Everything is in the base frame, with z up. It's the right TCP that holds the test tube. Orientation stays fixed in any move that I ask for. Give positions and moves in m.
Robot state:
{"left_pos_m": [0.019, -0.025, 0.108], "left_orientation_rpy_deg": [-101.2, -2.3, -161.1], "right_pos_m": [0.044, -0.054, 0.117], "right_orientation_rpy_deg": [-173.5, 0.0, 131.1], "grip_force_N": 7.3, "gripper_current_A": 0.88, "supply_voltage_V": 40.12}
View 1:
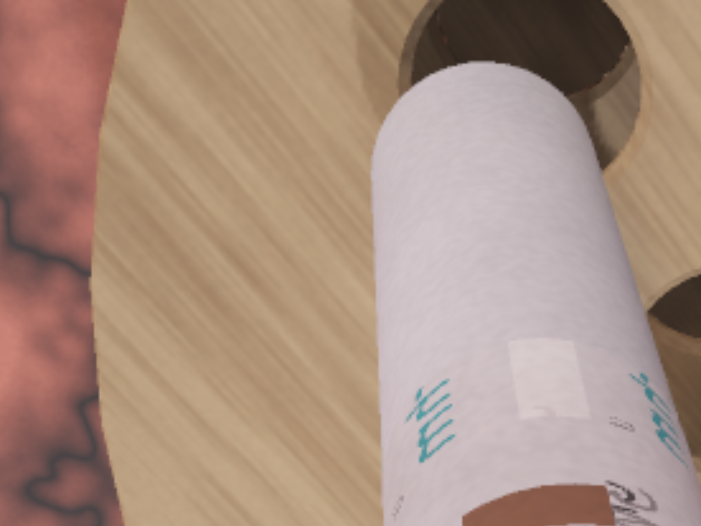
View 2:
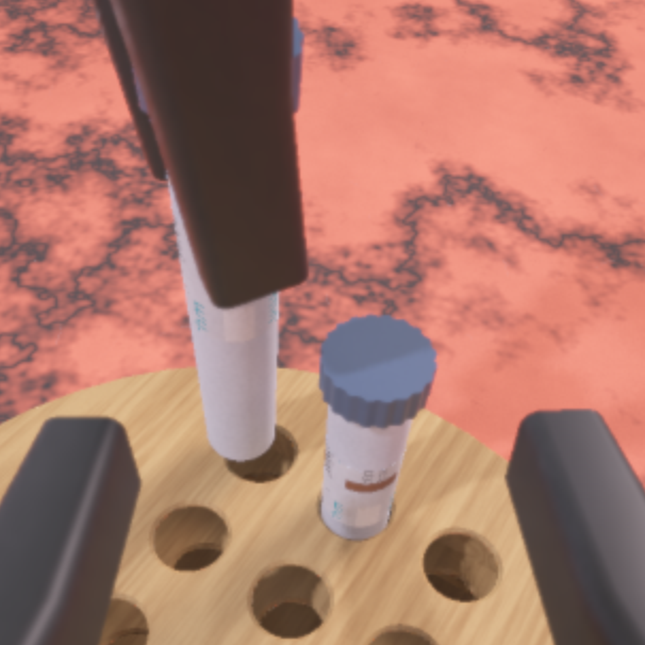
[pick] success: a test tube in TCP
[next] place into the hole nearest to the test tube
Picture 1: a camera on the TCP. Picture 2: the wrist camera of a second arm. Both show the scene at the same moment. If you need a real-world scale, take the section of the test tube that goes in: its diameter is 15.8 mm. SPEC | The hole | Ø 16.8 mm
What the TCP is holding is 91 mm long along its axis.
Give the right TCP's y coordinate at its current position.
-0.054 m
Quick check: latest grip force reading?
7.3 N
